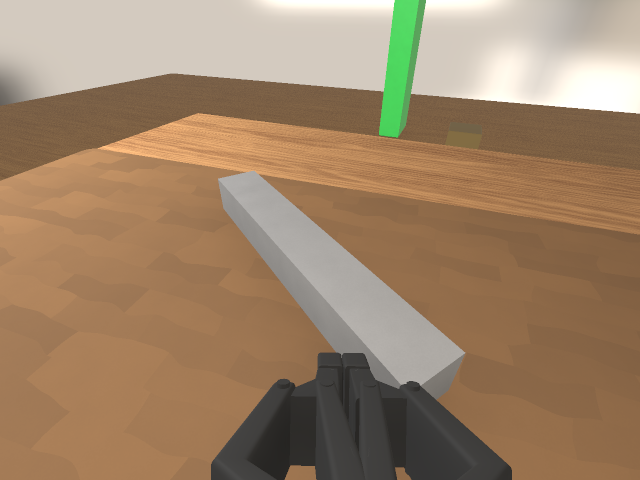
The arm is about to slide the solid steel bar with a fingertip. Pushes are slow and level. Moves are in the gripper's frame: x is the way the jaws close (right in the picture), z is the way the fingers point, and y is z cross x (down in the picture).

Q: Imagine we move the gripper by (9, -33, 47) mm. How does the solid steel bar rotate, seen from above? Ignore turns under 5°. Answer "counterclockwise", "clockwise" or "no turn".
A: counterclockwise
